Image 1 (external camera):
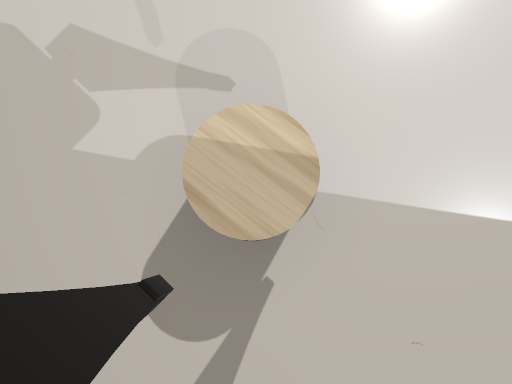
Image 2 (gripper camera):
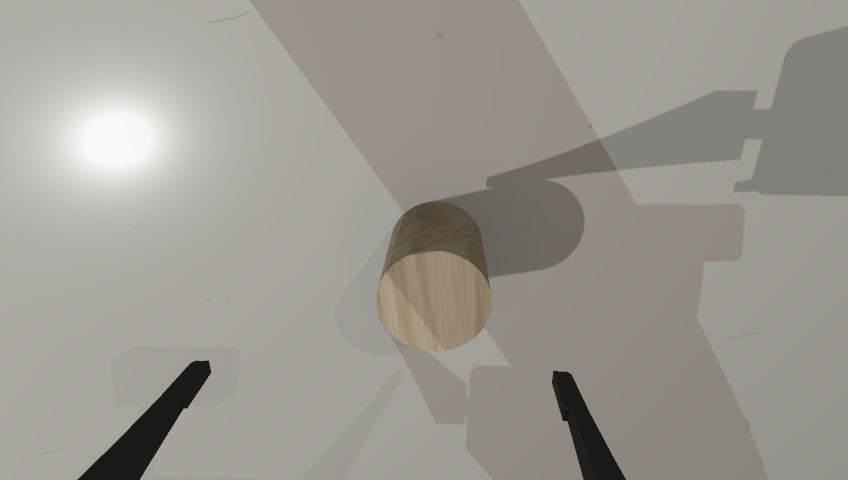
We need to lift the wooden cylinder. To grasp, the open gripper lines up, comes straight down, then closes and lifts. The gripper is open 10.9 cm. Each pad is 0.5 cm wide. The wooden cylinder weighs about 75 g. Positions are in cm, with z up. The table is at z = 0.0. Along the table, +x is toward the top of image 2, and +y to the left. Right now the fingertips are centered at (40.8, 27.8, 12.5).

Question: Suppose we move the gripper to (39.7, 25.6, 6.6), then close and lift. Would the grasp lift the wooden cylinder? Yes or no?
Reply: No

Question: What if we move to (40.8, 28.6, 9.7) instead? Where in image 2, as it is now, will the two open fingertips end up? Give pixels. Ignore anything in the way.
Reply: (218, 320) and (513, 328)

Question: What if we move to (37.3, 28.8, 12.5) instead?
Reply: (198, 447) and (512, 458)

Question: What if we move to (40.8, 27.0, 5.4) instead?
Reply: (294, 269) and (538, 274)
